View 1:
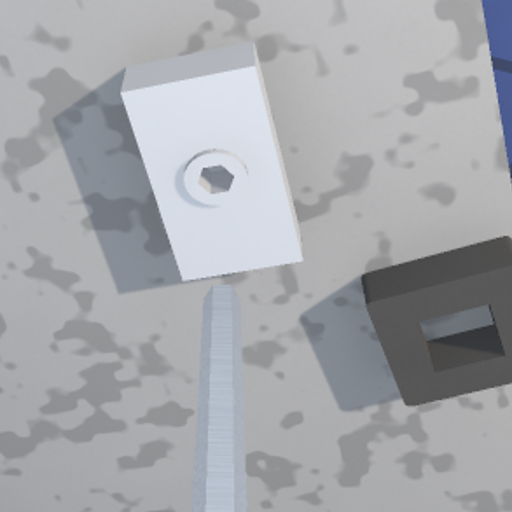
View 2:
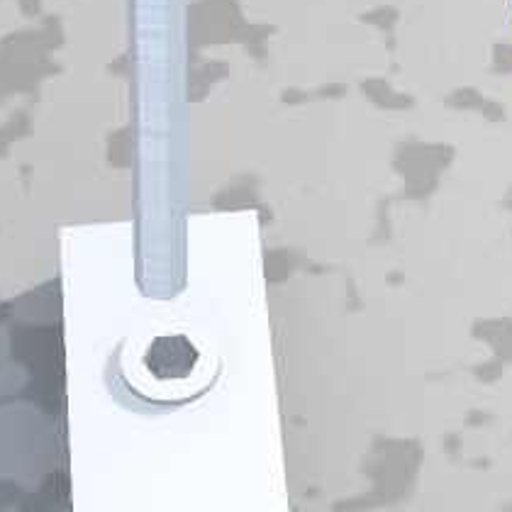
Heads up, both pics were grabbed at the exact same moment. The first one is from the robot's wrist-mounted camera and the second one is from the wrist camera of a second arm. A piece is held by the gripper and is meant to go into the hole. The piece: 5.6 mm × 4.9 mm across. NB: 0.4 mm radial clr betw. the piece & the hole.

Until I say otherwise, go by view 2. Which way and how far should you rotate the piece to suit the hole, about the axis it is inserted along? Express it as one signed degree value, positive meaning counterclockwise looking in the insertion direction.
+14°

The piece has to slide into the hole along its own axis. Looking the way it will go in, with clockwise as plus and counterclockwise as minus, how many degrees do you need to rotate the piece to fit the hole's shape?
-14°

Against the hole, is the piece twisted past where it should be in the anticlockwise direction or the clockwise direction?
clockwise

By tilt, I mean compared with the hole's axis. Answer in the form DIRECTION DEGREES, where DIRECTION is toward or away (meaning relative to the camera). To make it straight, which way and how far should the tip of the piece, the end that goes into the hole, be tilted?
away 14

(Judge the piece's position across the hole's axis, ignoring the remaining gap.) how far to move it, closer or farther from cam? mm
farther, 5.7 mm

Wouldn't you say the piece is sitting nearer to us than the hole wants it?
Yes

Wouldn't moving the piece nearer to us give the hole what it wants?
No

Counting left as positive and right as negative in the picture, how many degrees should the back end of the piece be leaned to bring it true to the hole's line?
4°

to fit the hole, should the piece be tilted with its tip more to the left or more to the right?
right

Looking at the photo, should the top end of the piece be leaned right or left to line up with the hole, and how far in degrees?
Left, 4°
